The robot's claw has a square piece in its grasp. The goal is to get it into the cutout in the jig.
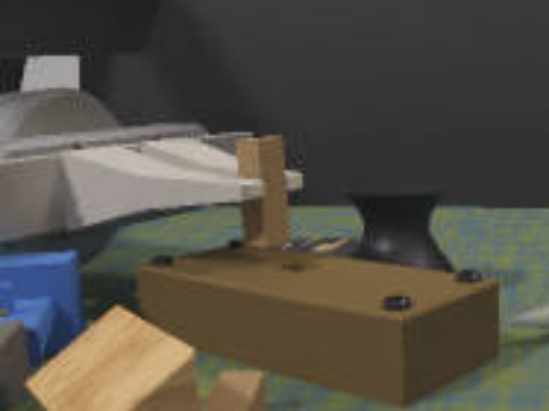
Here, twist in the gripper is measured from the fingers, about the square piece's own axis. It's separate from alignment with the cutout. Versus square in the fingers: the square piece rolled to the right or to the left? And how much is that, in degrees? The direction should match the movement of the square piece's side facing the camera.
Can't tell exactly from this view: somewhere between 37° left and 4° right. A closer look or another angle would help.

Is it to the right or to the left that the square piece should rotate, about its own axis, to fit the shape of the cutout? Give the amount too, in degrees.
Hard to tell from this view: probably between 11° left and 31° right. I'd look again from closer, or from another side.

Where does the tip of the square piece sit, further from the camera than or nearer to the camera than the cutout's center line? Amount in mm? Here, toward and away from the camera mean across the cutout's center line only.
Unclear from this view: probably between 4.0 mm nearer and 12.0 mm further. I'd look again from closer, or from another side.

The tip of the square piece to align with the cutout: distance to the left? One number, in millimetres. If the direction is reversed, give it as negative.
-8.1

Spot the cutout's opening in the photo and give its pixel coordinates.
(298, 266)

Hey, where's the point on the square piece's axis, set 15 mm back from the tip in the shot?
(263, 190)

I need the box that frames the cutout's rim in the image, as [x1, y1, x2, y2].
[274, 261, 323, 272]

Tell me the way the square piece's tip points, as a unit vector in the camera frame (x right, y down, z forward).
[0.07, 0.98, 0.17]

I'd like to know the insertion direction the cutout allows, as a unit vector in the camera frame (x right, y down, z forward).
[0.03, 0.98, 0.19]

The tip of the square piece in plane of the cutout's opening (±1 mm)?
no

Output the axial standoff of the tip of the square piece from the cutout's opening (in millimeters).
4.7 mm

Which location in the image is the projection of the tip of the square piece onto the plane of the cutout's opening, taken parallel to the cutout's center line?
(268, 262)
